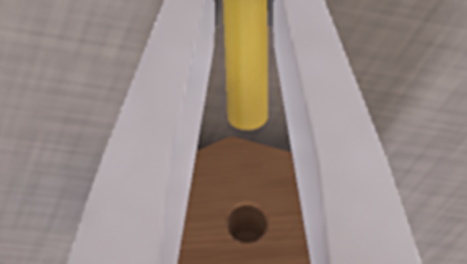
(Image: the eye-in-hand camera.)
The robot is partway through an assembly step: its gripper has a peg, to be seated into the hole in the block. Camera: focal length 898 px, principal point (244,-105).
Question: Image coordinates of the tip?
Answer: (247,115)
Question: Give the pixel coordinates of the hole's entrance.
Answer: (246,222)
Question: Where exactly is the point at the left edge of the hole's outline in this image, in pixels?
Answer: (226,222)
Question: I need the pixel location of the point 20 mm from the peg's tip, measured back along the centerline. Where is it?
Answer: (246,55)
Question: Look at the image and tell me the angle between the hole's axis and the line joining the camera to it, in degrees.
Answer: 29
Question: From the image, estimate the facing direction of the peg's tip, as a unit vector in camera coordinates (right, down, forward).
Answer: [0.02, 0.87, 0.50]
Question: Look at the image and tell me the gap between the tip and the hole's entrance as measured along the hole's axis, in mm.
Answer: 39.0
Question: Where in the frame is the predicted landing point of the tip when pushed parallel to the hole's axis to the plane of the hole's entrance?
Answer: (248,194)
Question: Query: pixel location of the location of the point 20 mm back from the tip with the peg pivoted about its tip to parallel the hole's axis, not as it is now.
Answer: (247,67)
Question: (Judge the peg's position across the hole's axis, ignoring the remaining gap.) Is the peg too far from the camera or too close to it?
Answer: Too far from the camera, by 8.6 mm.
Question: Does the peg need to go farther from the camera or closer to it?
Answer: Closer to the camera, by 8.6 mm.
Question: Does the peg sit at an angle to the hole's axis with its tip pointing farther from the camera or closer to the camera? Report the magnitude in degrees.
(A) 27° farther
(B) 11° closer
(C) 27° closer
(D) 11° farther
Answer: B
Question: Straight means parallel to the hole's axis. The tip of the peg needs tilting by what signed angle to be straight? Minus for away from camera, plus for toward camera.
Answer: -11°
